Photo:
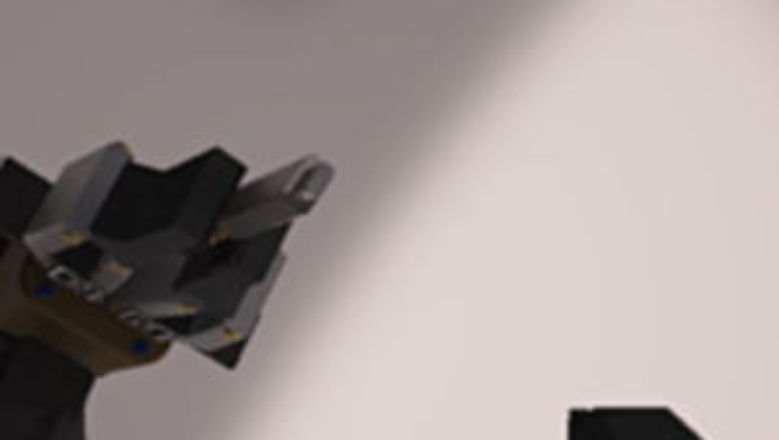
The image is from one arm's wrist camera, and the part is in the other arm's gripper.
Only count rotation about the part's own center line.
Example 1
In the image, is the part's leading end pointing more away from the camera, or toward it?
toward
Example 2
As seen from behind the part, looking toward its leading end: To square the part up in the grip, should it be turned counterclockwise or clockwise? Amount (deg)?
clockwise, 8 degrees
